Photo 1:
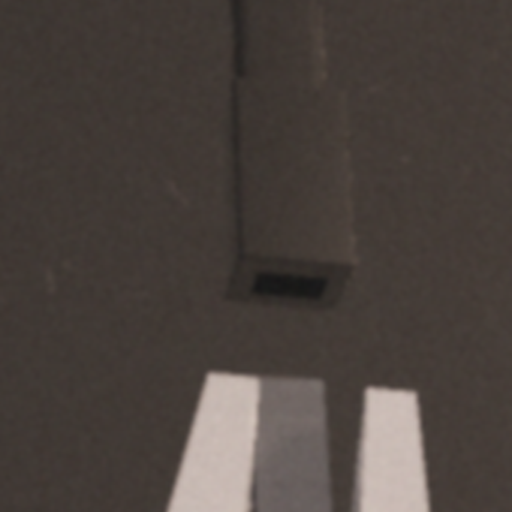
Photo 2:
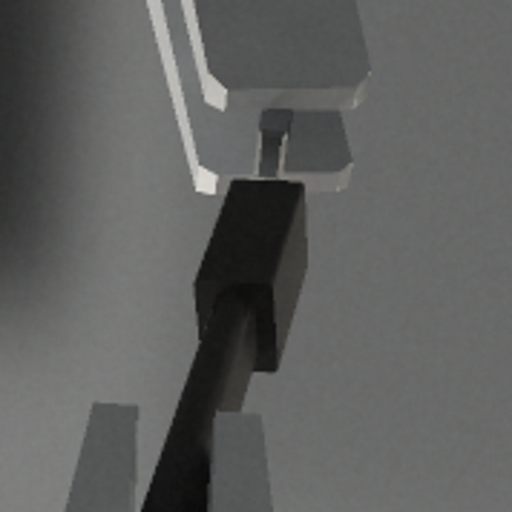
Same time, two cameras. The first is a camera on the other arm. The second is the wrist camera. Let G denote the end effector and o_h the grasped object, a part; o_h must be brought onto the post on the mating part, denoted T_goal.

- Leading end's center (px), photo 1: (289, 286)
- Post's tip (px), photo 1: (285, 384)
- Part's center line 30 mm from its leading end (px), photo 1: (274, 7)
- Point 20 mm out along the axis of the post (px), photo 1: (275, 194)
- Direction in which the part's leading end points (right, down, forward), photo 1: [0.06, 0.94, -0.34]
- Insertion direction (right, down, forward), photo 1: [0.06, 0.90, -0.43]
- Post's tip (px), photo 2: (269, 157)
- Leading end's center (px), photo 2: (270, 223)
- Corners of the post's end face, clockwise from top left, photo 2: (262, 135), (282, 138), (277, 178), (258, 175)
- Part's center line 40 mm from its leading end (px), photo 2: (188, 475)
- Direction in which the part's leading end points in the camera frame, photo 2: [0.21, -0.72, 0.66]
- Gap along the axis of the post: 10.9 mm
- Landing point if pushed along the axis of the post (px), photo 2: (279, 165)
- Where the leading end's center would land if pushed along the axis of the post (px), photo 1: (295, 392)

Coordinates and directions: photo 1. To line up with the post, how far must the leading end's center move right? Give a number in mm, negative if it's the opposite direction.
-0.8

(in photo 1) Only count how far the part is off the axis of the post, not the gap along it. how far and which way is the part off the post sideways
0.8 mm right

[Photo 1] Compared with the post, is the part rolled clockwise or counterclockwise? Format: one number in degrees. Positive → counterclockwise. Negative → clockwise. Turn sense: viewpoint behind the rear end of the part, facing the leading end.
9

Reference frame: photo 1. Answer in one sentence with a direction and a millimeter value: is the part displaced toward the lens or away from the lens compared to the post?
It is displaced 1.3 mm away from the lens.

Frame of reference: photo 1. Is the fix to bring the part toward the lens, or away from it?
Toward the lens, 1.3 mm.

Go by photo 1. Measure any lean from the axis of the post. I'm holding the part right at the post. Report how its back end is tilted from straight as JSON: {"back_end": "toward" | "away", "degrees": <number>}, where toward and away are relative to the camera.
{"back_end": "toward", "degrees": 5}

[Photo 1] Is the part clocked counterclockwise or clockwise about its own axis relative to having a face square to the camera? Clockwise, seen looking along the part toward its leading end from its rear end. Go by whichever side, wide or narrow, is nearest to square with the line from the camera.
Counterclockwise
